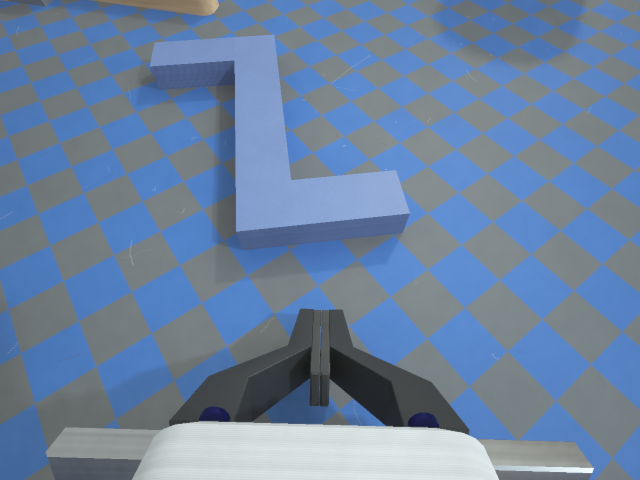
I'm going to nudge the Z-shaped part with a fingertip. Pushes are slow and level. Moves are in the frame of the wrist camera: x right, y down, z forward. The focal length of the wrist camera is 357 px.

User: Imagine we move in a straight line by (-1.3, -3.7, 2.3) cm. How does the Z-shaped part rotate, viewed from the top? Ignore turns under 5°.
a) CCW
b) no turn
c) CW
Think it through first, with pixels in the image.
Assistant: The push goes from (321, 323) to (285, 209).
In the image, it goes mostly up.
The center of mass is at (261, 124).
The push's line passes through the center of mass.
Pushing up, through the center of mass, slides it with almost no turn.
Answer: b
